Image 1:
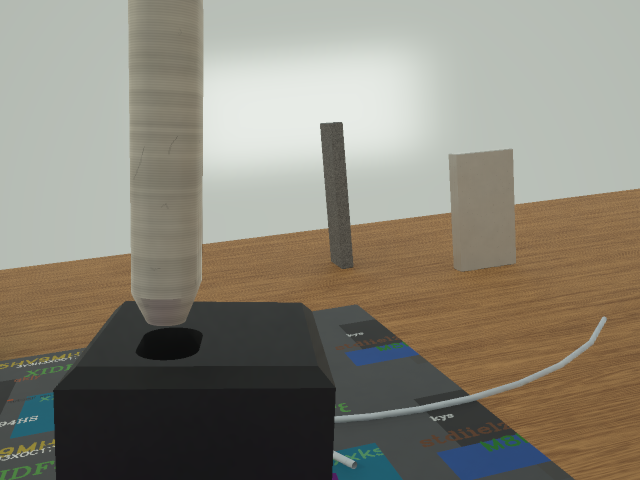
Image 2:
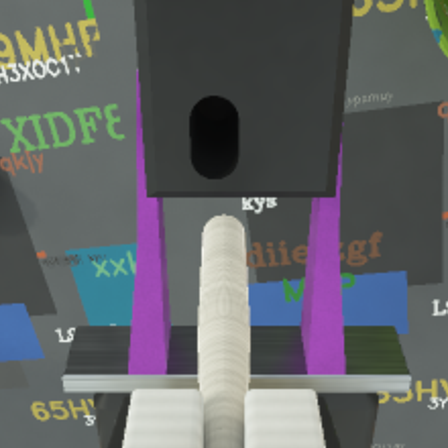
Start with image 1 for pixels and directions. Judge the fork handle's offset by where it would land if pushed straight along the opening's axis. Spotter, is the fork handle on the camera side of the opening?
Yes
